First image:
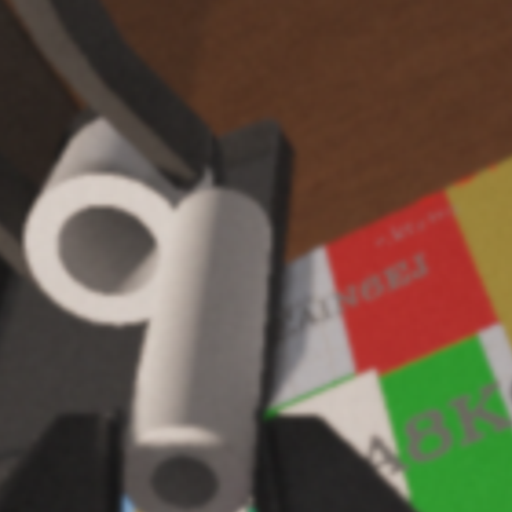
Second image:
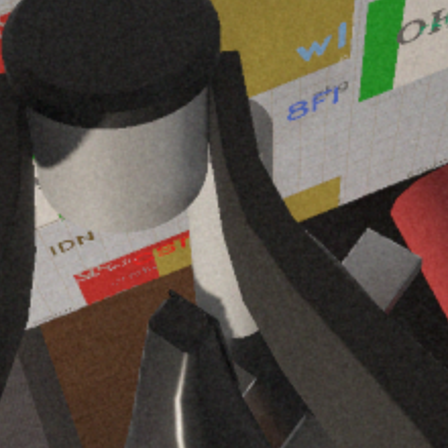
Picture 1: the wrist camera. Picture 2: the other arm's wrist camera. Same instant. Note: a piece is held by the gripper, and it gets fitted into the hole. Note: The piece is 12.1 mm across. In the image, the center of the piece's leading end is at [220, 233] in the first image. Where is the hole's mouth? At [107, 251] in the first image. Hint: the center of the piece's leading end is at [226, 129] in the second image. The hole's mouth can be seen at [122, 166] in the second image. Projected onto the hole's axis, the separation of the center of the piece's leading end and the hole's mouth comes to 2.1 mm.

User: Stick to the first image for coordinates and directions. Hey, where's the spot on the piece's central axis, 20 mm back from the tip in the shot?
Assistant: [207, 324]
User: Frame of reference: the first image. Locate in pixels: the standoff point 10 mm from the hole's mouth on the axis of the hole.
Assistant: [89, 292]
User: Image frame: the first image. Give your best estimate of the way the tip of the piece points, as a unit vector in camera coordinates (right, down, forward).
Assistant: [0.15, -0.47, 0.87]
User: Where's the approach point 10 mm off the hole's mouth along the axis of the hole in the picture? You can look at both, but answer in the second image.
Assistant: [126, 214]
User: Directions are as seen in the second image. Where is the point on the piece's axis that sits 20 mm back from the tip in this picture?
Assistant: [229, 216]
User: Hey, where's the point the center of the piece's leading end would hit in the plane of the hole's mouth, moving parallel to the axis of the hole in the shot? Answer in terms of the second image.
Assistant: [226, 118]
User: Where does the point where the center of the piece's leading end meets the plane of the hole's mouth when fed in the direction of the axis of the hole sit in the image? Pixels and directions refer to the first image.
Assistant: [222, 224]
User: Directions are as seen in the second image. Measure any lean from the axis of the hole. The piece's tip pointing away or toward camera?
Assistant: toward
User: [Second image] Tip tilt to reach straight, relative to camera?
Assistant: 3° away from the camera.
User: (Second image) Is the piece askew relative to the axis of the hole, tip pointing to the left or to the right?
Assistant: left
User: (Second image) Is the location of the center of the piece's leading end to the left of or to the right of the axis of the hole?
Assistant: right
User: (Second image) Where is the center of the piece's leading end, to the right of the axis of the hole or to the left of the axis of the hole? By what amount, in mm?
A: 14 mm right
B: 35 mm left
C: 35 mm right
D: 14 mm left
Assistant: A
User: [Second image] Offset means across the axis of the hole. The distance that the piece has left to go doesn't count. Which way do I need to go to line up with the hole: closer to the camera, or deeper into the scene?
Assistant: Closer to the camera.
